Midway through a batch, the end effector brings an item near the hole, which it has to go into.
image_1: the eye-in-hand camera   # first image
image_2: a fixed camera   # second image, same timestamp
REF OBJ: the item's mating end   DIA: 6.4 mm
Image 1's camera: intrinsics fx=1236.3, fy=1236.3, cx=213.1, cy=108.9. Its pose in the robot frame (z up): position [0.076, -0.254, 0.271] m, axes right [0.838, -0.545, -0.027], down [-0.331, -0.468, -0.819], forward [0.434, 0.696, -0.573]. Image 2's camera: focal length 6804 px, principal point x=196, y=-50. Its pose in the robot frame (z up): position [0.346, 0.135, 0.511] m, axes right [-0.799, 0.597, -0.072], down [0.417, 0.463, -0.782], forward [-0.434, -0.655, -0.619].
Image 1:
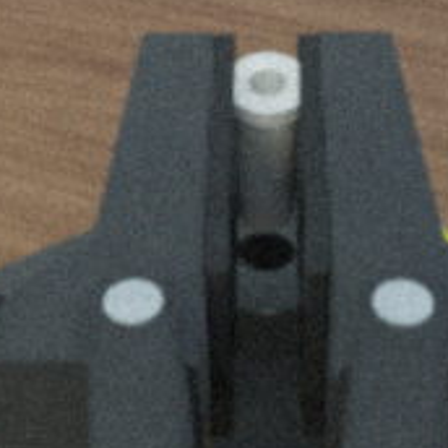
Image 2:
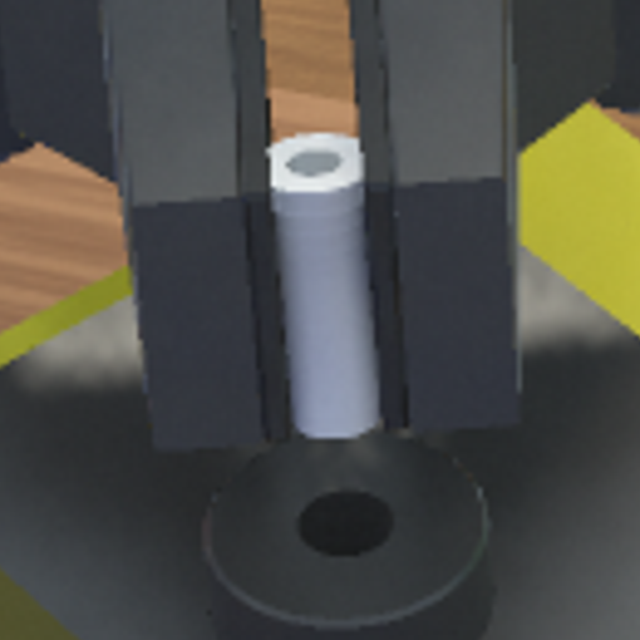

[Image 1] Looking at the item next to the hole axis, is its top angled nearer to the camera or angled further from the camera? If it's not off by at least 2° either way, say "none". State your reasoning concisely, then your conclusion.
If it were straight, the item would be seen about 50° from end-on
It's seen about 39° from end-on
Its top leans 50 - 39 = 11° nearer to the camera, so its tip points further from the camera
Answer: nearer

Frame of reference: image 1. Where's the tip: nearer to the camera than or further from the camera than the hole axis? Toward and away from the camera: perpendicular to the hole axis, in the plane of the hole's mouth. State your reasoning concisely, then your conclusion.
Image 1: tip at x=266, y=211, hole at x=266, y=251
Image 2: tip at x=336, y=416, hole at x=345, y=523
Let g be the gap along the axis, d the offset away from image 1's camera, and s the offset to the right in image 1
s ≈ 0.0 mm
In image 1 it looks 4.6 mm out along the axis: 0.75 g + 0.66 d = 4.6
In image 2 it looks 7.7 mm out along the axis: 0.73 g - 0.68 d = 7.7
Solving: g = 8.3 mm, d = -2.4 mm
Answer: nearer
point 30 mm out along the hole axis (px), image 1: x=265, y=38
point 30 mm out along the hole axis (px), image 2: x=320, y=210
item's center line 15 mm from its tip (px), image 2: x=320, y=235
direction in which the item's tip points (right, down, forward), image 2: [0.09, 0.89, 0.45]
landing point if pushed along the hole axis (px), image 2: x=343, y=500
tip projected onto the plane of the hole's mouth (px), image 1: x=266, y=265
